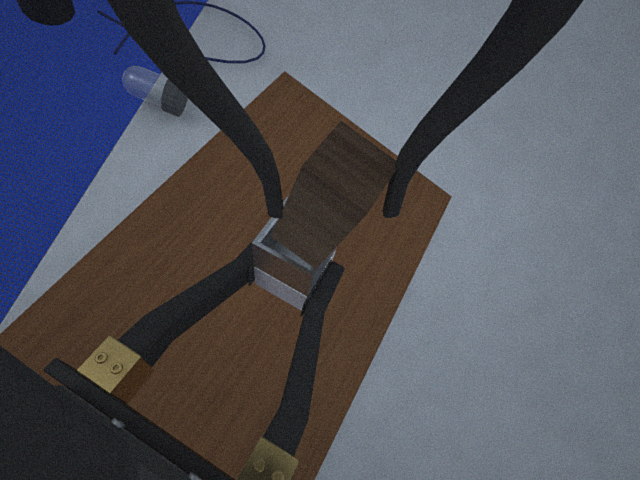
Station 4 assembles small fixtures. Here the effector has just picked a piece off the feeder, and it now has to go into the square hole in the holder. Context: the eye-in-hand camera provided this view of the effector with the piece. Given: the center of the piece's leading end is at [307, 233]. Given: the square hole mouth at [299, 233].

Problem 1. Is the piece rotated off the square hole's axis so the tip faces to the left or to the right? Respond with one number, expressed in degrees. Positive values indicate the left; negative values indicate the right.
11
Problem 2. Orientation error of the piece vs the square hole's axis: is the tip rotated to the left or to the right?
left
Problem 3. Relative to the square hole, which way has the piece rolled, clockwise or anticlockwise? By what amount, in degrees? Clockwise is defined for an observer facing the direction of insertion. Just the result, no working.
clockwise, 2°
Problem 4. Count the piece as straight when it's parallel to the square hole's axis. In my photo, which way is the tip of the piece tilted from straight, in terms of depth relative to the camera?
Away from the camera
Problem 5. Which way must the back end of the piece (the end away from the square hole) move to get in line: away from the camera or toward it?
Away from the camera
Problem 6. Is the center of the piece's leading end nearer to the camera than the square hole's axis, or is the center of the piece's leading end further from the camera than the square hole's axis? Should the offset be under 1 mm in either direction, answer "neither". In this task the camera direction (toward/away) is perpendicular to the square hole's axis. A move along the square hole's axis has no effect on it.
nearer
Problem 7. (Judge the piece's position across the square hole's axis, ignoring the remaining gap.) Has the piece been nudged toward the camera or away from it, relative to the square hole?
Toward it
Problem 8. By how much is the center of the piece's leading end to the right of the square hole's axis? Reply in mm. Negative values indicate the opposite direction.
3.6
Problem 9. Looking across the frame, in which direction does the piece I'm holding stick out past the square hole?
To the right.
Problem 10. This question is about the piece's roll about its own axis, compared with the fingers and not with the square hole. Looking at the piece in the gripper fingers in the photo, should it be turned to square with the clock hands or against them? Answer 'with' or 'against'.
against
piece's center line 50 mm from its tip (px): [353, 165]
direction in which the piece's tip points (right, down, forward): [-0.28, 0.39, 0.88]
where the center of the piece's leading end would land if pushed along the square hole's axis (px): [305, 247]
